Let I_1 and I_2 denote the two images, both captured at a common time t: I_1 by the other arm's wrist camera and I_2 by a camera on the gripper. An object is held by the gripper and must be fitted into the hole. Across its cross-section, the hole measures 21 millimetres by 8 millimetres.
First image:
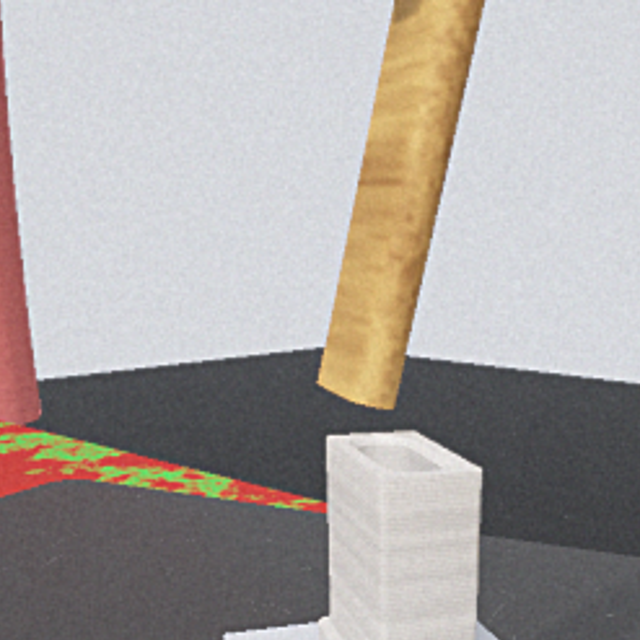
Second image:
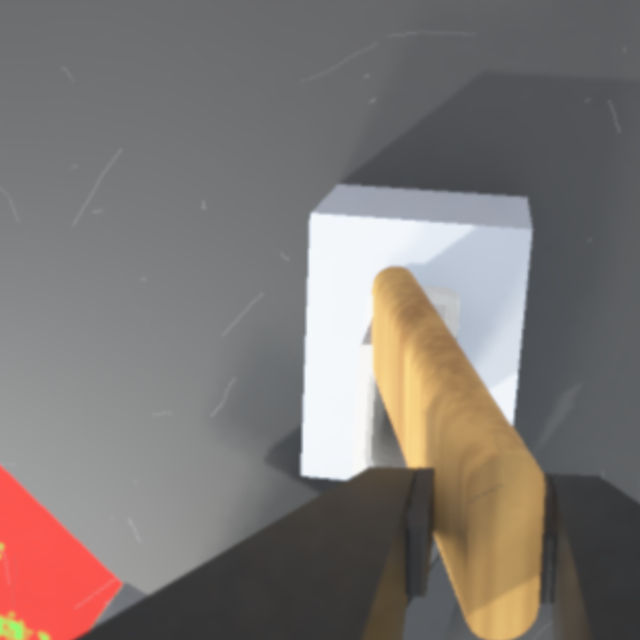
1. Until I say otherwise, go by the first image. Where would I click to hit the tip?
[354, 395]
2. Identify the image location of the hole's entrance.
[398, 452]
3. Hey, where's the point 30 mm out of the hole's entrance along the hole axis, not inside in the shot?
[399, 214]
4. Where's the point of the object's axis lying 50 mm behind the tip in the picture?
[431, 29]
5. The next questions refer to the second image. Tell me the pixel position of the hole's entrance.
[395, 422]
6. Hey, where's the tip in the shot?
[394, 326]
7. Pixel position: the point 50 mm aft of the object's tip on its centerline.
[455, 450]
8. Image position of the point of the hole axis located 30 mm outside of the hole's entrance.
[376, 497]
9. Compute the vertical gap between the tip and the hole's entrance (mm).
4.8 mm
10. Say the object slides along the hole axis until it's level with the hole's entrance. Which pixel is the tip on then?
[396, 318]
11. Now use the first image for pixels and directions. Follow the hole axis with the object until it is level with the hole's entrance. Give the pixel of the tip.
[354, 427]
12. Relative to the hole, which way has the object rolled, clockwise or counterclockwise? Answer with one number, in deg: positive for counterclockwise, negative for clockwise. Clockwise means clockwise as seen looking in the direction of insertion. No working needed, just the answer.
3
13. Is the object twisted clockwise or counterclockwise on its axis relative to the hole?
counterclockwise
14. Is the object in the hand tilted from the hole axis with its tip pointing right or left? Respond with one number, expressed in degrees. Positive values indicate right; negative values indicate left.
-13
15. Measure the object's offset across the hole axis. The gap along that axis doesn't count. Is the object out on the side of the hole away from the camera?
Yes
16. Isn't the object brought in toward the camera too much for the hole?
No
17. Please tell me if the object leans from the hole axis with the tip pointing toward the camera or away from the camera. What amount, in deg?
toward, 4°
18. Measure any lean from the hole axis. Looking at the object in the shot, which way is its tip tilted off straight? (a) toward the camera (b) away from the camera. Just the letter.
a
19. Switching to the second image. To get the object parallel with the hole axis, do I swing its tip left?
no
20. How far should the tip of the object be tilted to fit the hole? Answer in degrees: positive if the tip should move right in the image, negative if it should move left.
+13°
